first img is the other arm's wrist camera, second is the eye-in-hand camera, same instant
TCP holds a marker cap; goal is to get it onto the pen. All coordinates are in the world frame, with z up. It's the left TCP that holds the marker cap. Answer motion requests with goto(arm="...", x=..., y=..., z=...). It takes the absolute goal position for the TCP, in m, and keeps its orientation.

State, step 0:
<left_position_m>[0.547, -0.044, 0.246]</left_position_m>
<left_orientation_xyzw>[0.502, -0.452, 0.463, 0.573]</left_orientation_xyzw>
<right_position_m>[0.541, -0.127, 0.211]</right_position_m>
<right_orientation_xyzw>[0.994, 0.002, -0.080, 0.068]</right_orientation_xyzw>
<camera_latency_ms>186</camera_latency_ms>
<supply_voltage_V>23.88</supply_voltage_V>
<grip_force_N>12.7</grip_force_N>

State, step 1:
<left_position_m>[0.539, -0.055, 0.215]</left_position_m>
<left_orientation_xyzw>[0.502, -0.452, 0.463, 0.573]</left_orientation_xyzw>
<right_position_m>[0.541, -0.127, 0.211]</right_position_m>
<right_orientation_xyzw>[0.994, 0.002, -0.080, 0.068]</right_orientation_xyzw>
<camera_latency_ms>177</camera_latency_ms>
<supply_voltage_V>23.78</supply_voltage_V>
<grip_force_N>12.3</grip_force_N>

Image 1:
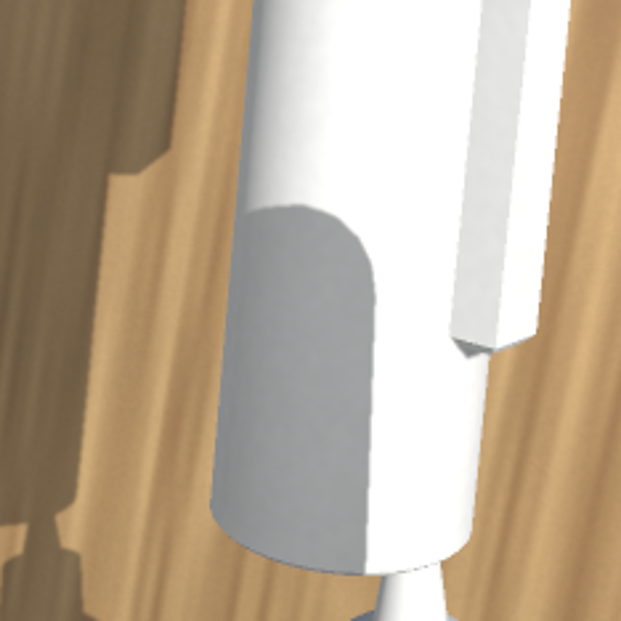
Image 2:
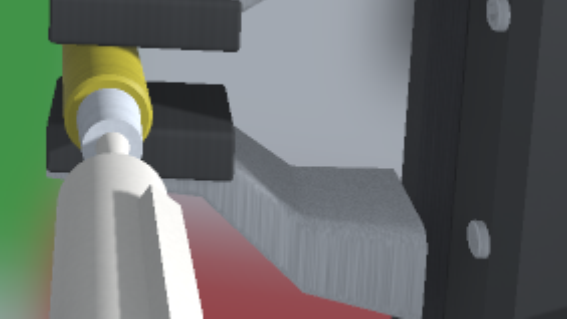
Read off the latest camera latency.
177 ms

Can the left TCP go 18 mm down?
goto(arm="left", x=0.539, y=-0.055, z=0.197)
